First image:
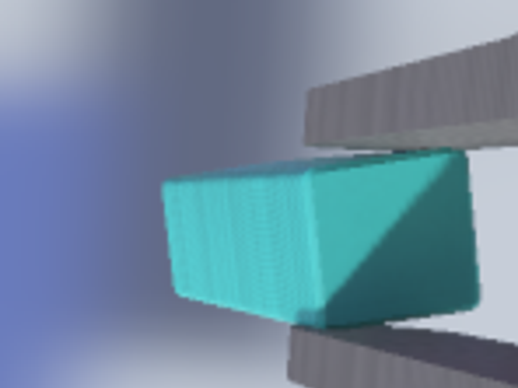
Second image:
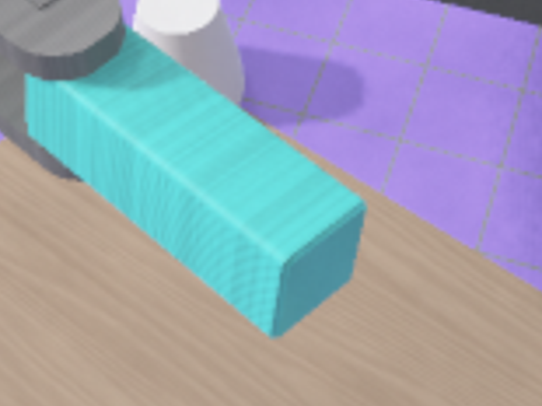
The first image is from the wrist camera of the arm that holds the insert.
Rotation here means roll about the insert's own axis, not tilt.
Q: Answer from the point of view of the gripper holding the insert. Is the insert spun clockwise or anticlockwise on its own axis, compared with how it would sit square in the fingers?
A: Anticlockwise

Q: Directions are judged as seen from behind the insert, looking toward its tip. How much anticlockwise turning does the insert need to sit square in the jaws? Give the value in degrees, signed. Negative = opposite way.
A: -10.4

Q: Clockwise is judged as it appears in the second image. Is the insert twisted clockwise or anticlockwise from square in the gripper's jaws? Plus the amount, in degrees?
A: 10.4° clockwise
